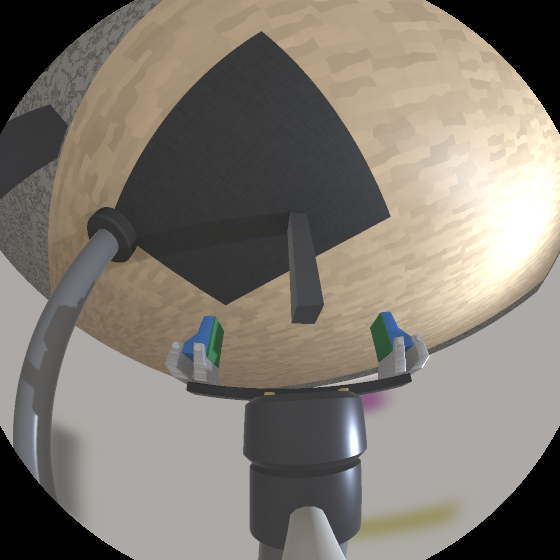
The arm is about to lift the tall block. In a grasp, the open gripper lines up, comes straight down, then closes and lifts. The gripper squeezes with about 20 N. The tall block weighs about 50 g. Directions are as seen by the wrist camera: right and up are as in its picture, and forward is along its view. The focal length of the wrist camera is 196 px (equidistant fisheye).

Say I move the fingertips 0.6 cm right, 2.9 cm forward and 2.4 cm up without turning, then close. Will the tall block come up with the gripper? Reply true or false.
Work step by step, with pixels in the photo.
Open fingertips: (237, 287) and (366, 285)
Their height above the table: 9.3 cm
Way in: clear.
The fingers overlap it by 2.7 cm from their tips.
Width at the pads: 1.9 cm
Once gripped, the pads press on it head-on.
Weight: about 50 g
Center of mass: (300, 257), 0.1 cm horizontally from the middle of where it's gripped
The pads can hold that.
Answer: true

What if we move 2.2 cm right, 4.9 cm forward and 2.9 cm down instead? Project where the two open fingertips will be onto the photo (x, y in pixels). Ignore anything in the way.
(260, 343) and (369, 337)

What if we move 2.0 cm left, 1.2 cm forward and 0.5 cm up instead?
(199, 312) and (343, 311)

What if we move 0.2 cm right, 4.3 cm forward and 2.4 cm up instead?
(236, 286) and (356, 284)

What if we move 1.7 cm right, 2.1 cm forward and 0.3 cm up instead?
(250, 314) and (381, 310)

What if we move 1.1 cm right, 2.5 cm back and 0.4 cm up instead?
(225, 327) and (407, 320)

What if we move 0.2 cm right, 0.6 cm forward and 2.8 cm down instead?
(227, 358) and (369, 354)

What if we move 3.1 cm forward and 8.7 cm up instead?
(232, 212) and (356, 211)

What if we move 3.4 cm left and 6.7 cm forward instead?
(208, 308) and (311, 308)
